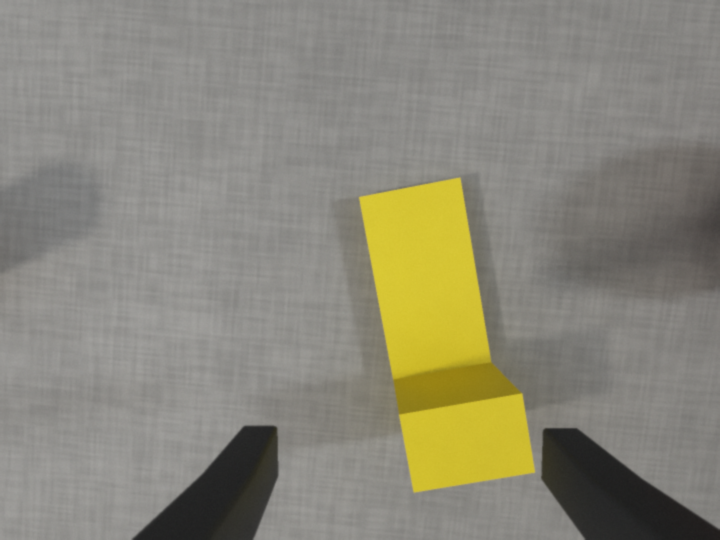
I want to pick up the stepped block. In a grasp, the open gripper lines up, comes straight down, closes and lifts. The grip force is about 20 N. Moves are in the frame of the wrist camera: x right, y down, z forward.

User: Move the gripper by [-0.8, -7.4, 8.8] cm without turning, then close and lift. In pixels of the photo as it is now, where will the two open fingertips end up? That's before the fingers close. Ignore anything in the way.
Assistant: [298, 212] and [439, 211]

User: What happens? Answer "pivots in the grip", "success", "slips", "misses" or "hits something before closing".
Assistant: hits something before closing
